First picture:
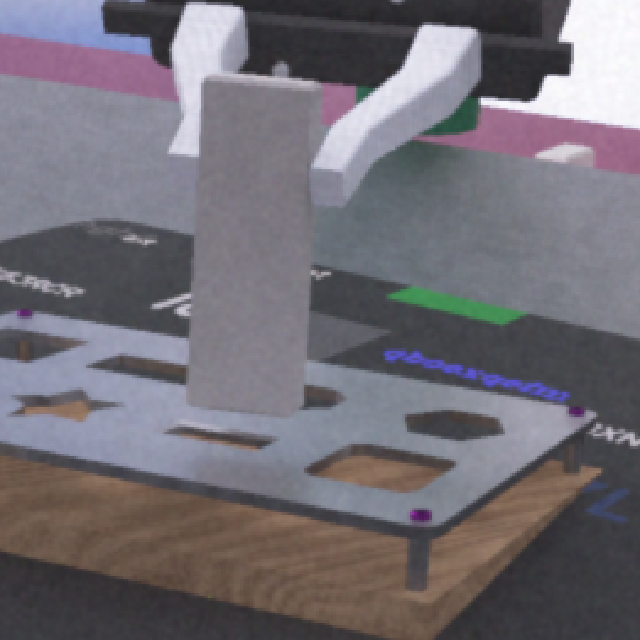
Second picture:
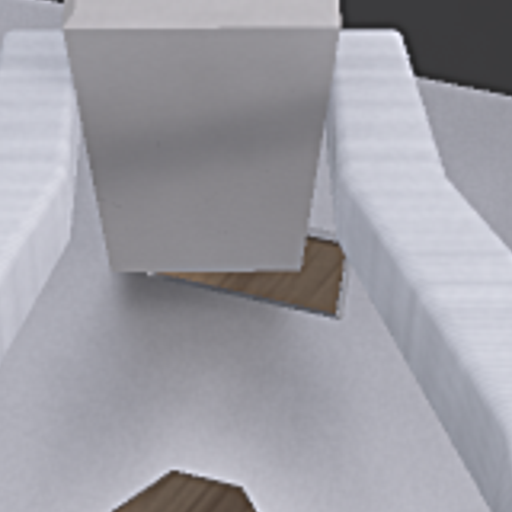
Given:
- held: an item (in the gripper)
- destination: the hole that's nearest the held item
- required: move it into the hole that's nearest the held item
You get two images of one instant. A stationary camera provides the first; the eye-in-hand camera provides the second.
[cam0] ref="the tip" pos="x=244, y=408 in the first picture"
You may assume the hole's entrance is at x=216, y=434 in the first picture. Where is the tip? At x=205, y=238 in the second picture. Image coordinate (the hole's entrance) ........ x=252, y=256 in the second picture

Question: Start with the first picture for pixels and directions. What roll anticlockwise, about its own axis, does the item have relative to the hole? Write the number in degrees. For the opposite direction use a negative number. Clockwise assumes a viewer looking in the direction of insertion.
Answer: 13
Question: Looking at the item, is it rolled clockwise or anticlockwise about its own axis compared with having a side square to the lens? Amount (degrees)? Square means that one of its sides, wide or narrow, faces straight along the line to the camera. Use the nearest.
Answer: 17 degrees clockwise
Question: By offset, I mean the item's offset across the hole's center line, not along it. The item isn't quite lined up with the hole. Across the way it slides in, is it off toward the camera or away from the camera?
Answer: toward
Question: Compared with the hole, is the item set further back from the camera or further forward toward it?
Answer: Further forward
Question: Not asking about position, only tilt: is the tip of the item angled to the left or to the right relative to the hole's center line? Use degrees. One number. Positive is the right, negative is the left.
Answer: 0
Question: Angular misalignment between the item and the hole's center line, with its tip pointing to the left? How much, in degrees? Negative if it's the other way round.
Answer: 0
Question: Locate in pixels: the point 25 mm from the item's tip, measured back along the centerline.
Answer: x=250, y=310
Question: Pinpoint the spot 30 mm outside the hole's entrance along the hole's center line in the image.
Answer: x=222, y=317
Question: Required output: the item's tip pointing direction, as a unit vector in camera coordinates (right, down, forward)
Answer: [-0.09, 0.98, 0.19]
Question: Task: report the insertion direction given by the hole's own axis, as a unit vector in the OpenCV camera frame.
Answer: [-0.08, 0.98, 0.18]
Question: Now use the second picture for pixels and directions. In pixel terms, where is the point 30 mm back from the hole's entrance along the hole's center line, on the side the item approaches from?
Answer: x=259, y=187
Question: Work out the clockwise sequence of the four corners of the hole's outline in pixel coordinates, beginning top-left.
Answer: x=171, y=202, x=348, y=242, x=336, y=312, x=155, y=270
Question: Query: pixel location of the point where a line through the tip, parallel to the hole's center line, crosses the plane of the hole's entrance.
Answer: x=205, y=254
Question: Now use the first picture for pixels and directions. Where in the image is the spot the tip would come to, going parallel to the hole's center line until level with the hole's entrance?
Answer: x=243, y=438
